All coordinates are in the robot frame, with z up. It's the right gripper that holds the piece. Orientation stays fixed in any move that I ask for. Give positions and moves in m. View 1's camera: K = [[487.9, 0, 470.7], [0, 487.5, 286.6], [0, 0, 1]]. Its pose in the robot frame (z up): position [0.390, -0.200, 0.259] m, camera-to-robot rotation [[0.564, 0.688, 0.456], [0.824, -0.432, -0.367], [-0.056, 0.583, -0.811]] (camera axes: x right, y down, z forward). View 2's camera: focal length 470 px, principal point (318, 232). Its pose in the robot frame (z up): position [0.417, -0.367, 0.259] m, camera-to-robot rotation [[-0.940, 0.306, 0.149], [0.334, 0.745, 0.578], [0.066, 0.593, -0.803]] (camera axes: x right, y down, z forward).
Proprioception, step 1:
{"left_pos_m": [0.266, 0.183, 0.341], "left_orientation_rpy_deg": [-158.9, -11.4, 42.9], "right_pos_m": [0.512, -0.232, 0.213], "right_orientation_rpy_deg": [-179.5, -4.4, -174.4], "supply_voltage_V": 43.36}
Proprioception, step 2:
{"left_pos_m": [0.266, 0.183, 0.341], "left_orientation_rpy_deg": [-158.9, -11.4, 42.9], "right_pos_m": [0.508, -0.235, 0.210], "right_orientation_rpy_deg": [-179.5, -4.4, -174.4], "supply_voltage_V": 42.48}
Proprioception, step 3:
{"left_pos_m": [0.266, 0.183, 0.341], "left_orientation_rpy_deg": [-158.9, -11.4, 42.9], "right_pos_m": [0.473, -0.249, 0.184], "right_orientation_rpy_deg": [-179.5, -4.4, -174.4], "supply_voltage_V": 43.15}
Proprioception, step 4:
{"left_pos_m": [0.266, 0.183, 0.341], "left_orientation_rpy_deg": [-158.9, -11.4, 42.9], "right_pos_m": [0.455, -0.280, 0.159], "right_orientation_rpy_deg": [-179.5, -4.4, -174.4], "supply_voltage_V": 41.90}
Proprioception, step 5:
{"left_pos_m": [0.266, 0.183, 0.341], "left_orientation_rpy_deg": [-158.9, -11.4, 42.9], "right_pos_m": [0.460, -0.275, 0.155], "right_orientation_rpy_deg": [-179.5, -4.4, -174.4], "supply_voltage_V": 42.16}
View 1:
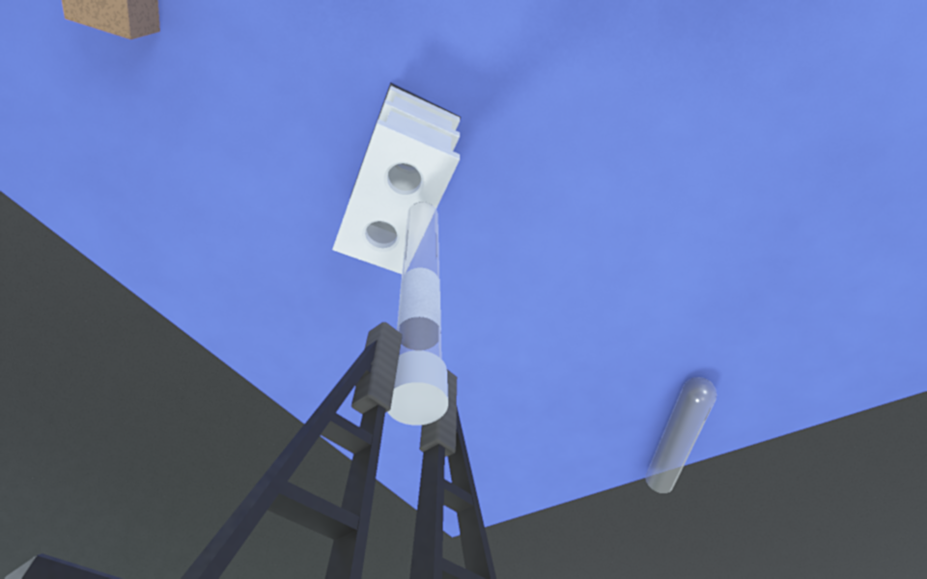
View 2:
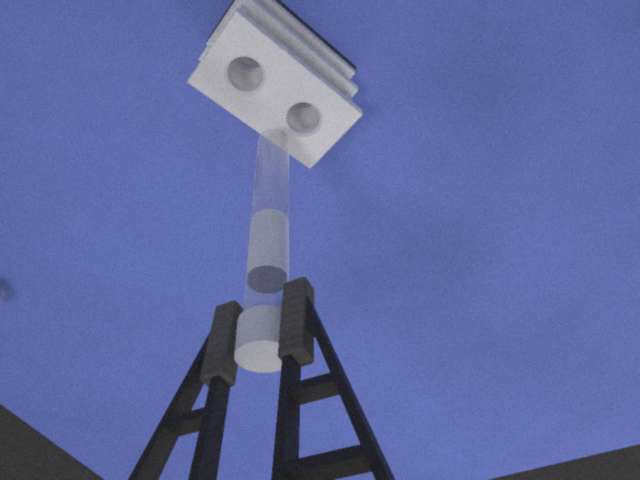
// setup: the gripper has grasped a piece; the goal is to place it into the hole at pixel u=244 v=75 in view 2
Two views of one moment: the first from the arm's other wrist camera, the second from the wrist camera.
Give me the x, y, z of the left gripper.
[0.266, 0.183, 0.341]

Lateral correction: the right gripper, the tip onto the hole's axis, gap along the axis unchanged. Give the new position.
[0.462, -0.303, 0.156]
